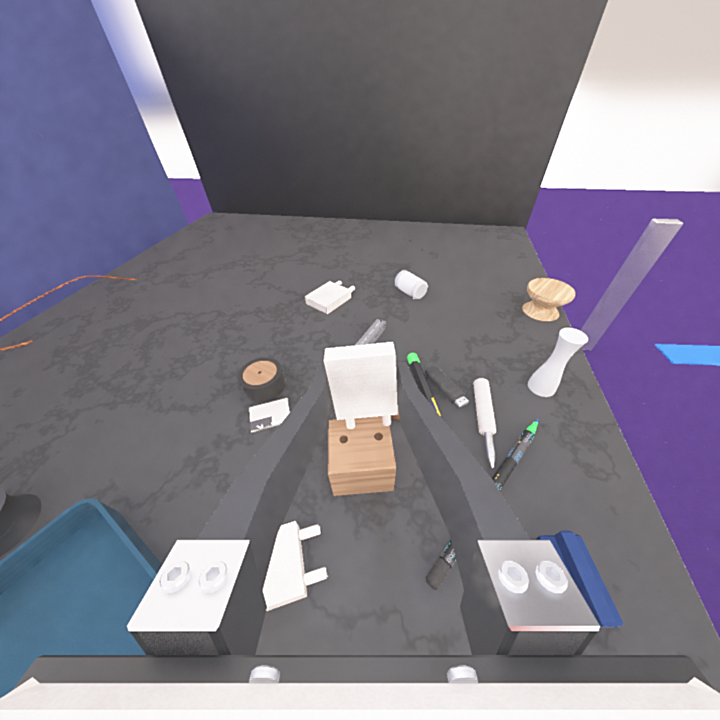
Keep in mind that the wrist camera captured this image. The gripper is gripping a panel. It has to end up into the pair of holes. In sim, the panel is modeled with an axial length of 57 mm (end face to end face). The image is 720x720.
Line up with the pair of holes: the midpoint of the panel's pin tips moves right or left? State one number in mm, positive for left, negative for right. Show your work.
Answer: Tip at (368, 424), pair of holes at (361, 437)
Gap along the axis ≈ 8.8 mm
Pushed straight in, it lands at (369, 432)
Its miss has a component of 8.1 px right
Scale that way ≈ 1.54 px/mm
Offset = 8.1 / 1.54 = 5.3 mm
=> 5.3
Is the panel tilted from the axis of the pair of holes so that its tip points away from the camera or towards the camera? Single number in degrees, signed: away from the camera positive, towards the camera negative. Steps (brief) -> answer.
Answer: Tip at (368, 424)
50 mm back along its center line: (360, 361)
If it were straight, that would be at (367, 371)
The difference has a component of 10.2 px away from the camera
At about 1.38 px/mm, that's 10.2 / 1.38 = 7.4 mm
Its top leans asin(7.4 / 50) = 9° that way, so its tip points towards the camera
=> -9
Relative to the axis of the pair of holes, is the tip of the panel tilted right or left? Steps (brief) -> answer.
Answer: Tip at (368, 424)
50 mm back along its center line: (360, 361)
If it were straight, that would be at (367, 371)
The difference has a component of 6.4 px left
At about 1.92 px/mm, that's 6.4 / 1.92 = 3.3 mm
Its top leans asin(3.3 / 50) = 4° that way, so its tip points right
=> Right
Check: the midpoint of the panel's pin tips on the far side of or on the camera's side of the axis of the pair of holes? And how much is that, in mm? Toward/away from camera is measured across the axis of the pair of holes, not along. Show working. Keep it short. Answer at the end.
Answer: Tip at (368, 424), pair of holes at (361, 437)
Gap along the axis ≈ 8.8 mm
Pushed straight in, it lands at (369, 432)
Its miss has a component of 5.3 px away from the camera
Scale that way ≈ 1.36 px/mm
Offset = 5.3 / 1.36 = 3.9 mm
=> Far side, 3.9 mm
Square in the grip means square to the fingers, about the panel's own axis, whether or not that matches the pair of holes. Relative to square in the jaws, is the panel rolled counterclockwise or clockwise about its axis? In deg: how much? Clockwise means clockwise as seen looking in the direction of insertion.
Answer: Counterclockwise, 2°
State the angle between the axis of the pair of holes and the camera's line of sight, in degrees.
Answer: 30°
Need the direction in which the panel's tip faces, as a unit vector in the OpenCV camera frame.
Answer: [0.10, 0.80, 0.60]
